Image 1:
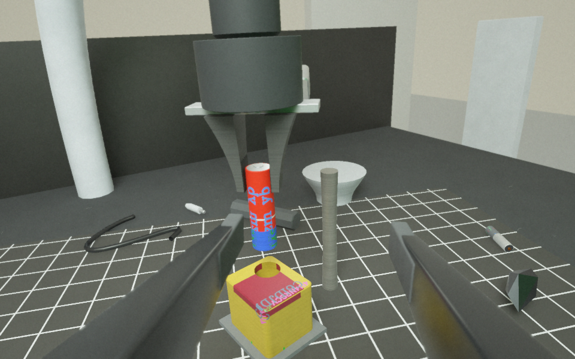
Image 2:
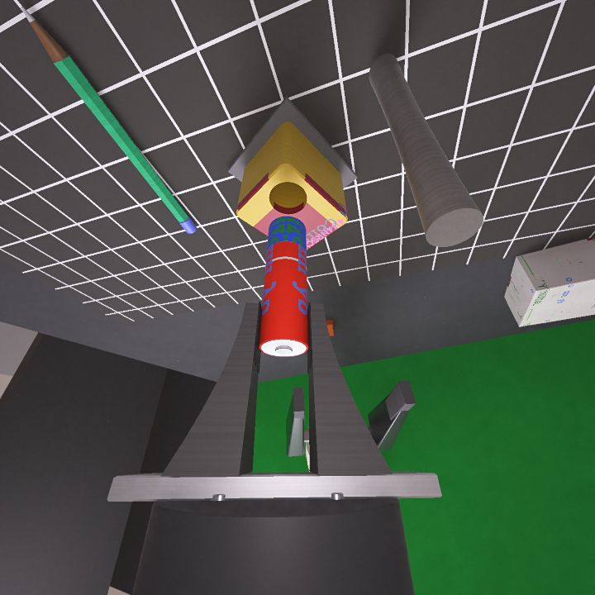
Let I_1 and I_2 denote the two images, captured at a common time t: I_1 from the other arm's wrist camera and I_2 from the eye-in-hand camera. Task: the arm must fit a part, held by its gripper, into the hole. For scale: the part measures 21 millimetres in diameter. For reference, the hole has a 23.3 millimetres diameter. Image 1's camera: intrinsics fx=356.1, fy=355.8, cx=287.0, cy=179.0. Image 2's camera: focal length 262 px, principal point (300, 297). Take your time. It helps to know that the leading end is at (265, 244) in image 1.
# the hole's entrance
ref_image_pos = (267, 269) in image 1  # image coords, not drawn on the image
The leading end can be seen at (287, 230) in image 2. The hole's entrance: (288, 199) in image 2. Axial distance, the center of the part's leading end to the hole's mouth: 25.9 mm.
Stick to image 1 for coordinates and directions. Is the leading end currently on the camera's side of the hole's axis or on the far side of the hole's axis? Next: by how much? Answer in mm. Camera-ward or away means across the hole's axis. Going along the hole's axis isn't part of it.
1.0 mm to the camera's side
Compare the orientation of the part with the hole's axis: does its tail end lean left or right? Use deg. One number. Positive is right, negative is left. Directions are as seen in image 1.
0
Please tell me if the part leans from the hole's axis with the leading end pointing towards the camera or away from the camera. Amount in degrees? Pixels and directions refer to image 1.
0 degrees
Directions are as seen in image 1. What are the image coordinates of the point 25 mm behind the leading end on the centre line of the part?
(262, 218)
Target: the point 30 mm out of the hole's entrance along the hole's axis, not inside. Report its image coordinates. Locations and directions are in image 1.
(264, 239)
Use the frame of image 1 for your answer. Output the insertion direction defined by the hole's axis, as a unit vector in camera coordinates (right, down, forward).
[0.05, 0.93, 0.36]
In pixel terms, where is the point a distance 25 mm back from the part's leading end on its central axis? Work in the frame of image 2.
(286, 265)
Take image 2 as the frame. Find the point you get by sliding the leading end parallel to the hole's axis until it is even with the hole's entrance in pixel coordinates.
(288, 200)
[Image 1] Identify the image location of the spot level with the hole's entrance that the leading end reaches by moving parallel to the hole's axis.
(267, 270)
